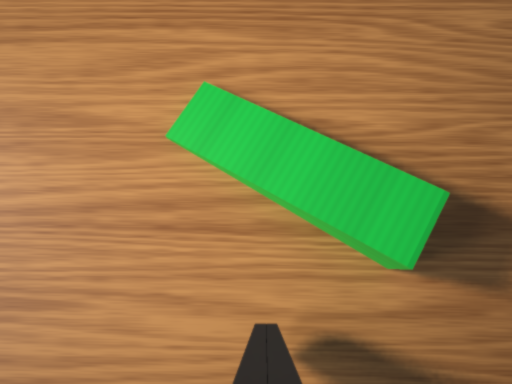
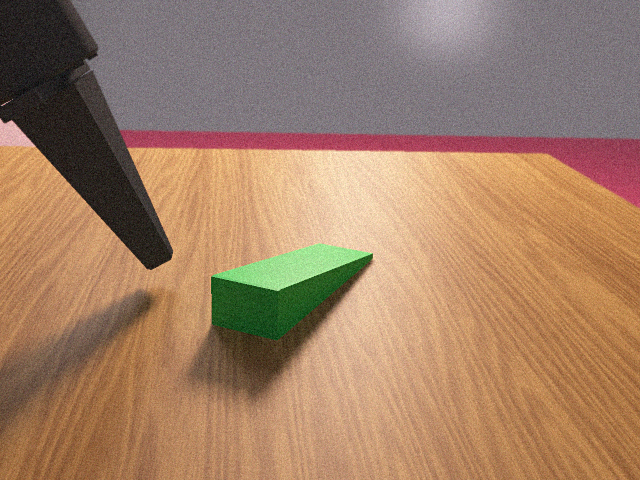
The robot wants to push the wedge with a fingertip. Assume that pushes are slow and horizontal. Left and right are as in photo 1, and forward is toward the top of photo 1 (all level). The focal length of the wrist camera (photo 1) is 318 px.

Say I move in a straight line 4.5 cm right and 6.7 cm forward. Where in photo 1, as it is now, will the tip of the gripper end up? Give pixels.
(374, 158)

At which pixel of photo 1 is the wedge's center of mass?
(321, 181)

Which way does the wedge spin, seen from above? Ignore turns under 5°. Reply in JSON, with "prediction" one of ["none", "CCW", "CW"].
{"prediction": "CCW"}

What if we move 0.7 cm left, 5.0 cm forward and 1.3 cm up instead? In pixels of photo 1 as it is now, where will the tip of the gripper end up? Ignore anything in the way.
(246, 193)

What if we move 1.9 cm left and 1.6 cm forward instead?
(214, 290)
